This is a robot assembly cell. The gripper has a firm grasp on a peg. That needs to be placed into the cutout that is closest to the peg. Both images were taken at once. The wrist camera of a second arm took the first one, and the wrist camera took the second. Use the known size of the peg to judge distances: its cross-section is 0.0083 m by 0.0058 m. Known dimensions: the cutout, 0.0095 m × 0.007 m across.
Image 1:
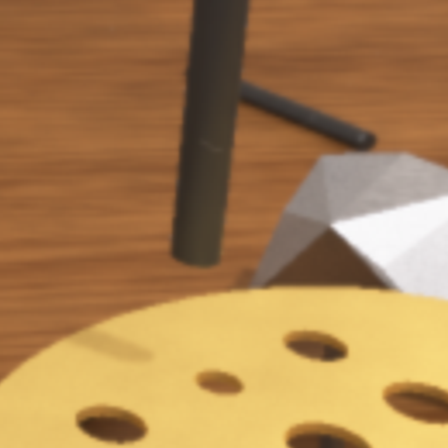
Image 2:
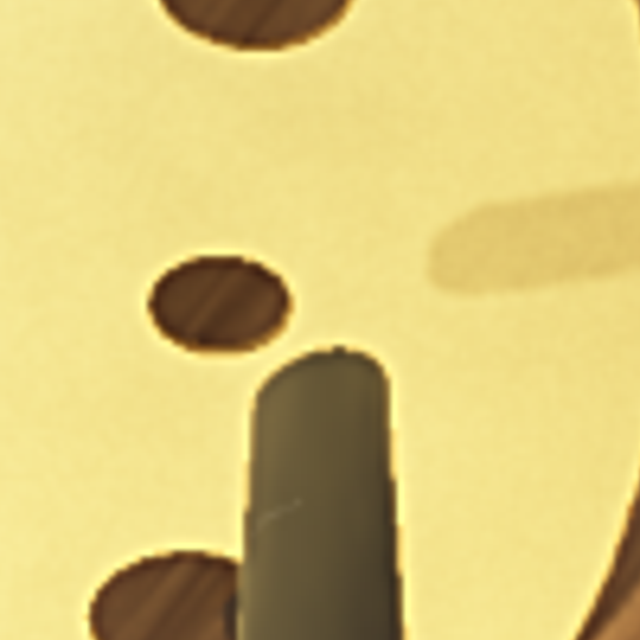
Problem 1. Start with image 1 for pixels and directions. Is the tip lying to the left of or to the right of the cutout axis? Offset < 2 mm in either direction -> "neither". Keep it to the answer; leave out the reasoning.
Left

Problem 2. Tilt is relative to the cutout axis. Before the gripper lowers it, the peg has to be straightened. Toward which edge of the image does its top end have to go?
Left

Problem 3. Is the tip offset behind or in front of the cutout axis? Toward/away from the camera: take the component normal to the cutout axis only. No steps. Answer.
Behind

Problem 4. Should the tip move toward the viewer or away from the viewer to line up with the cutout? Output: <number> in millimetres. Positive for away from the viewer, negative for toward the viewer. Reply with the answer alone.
-0.9

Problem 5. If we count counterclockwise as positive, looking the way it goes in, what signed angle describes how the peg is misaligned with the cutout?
31°

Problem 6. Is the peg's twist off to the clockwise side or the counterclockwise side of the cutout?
counterclockwise

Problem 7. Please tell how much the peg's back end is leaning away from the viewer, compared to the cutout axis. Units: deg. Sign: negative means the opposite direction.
-6

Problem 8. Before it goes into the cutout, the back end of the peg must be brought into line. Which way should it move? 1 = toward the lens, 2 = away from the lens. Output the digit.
2
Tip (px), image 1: (194, 259)
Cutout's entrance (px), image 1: (219, 382)
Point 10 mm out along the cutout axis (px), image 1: (220, 328)
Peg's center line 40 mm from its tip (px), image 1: (219, 24)
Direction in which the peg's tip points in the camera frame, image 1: [-0.16, 0.84, 0.53]
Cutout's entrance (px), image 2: (221, 305)
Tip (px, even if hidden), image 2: (320, 395)
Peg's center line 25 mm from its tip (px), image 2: (320, 578)
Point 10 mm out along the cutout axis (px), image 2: (235, 362)
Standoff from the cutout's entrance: 21.8 mm
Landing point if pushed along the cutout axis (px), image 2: (278, 269)
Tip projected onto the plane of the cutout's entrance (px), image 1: (192, 379)
